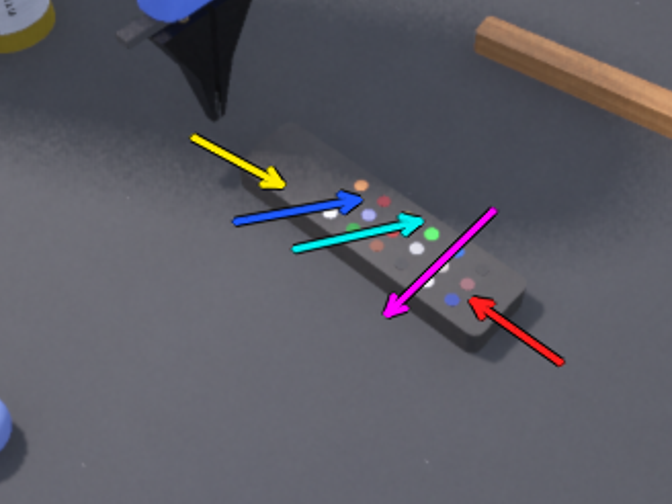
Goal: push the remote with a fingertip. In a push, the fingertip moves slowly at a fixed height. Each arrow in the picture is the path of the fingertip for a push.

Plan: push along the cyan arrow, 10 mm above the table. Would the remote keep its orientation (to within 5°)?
Yes.
